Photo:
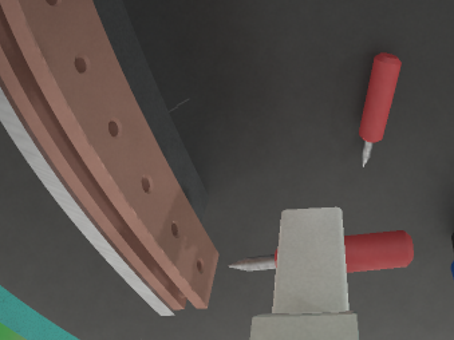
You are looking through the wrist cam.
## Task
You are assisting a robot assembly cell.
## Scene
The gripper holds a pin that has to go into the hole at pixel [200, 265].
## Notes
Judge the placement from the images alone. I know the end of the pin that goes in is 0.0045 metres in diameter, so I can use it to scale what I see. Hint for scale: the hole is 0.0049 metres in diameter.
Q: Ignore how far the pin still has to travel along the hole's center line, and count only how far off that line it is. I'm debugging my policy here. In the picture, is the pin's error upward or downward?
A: Downward

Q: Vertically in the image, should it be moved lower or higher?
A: Higher

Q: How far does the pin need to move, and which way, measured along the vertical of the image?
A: 1.2 mm toward the top

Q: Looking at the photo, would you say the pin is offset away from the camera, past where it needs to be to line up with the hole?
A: No
